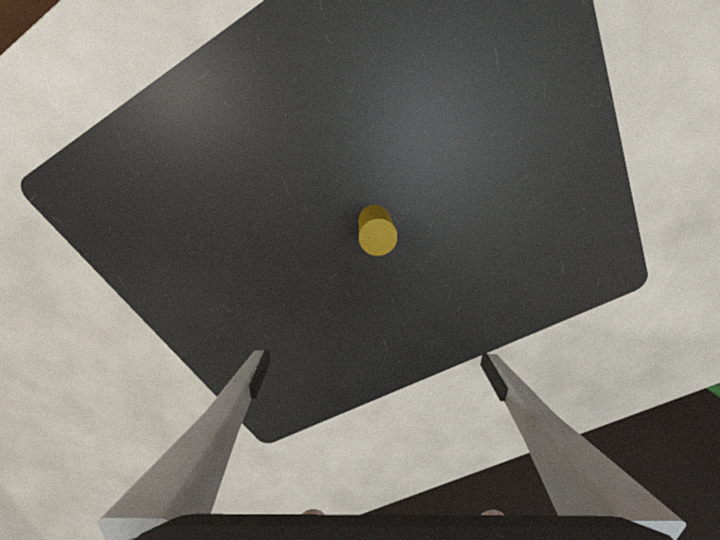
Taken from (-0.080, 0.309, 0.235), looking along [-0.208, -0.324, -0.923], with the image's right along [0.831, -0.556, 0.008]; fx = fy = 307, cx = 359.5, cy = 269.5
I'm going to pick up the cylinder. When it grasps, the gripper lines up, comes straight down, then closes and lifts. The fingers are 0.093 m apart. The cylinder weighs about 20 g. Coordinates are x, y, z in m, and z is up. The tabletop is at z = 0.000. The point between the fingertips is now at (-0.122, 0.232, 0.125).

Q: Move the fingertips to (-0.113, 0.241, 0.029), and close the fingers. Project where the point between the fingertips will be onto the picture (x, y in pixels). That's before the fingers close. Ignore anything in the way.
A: (372, 256)

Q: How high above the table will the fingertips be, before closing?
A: 0.029 m

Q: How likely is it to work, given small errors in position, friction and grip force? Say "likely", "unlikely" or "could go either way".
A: unlikely

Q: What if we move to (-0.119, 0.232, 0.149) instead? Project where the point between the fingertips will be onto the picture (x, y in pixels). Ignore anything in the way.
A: (387, 395)

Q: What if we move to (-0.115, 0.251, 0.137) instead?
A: (367, 335)
